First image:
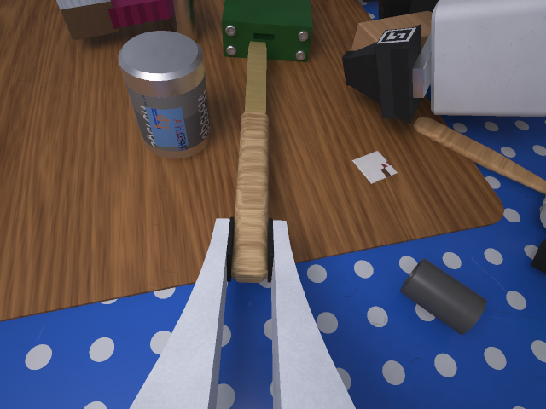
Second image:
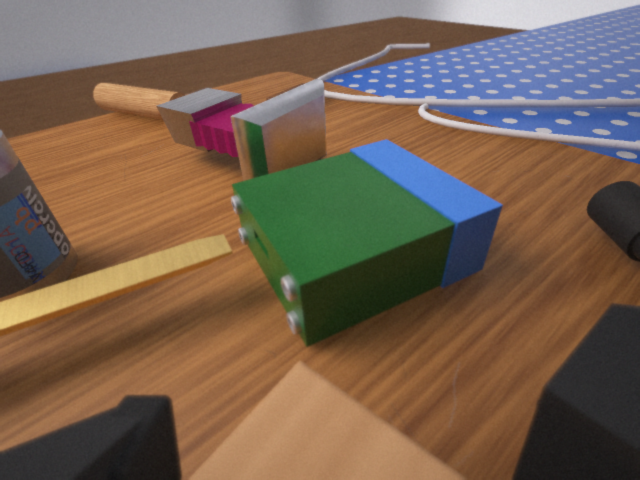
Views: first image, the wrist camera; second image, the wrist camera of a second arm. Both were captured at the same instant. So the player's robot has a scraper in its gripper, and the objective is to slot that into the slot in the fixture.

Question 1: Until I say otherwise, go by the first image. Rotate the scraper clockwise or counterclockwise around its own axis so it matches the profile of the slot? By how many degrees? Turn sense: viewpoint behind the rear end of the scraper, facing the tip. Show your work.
Across its tip, its midline runs from (250, 42) to (265, 43)
Matched to the slot, that would run from (250, 42) to (265, 43)
So it's rolled about 0°
So: 0°
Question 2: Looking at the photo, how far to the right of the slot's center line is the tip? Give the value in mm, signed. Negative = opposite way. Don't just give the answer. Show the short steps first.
Tip at (257, 42), slot at (264, 36)
Gap along the axis ≈ 9.4 mm
Pushed straight in, it lands at (258, 34)
Its miss has a component of 6.0 px left
Scale that way ≈ 1.55 px/mm
Offset = 6.0 / 1.55 = 3.9 mm
So: -3.9
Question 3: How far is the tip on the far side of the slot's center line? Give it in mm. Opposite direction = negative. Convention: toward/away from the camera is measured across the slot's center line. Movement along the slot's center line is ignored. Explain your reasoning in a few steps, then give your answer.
The first image: tip at (257, 42), slot at (264, 36)
The second image: tip at (228, 243), slot at (261, 244)
Let g be the gap along the axis, d the offset away from the first image's camera, and s the offset to the right in the first image
s ≈ -3.9 mm
In the first image it looks 3.5 mm out along the axis: 0.51 g + 0.86 d + 0.01 s = 3.5
In the second image it looks 9.6 mm out along the axis: 0.98 g + 0.11 d - 0.14 s = 9.6
Solving: g = 9.4 mm, d = -1.5 mm
So: -1.5
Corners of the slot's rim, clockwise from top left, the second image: (253, 228), (267, 250), (269, 260), (255, 238)
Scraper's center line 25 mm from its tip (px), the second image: (144, 271)
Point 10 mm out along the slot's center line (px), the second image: (230, 254)
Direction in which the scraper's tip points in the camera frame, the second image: [0.89, -0.32, 0.33]
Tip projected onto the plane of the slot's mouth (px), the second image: (256, 234)
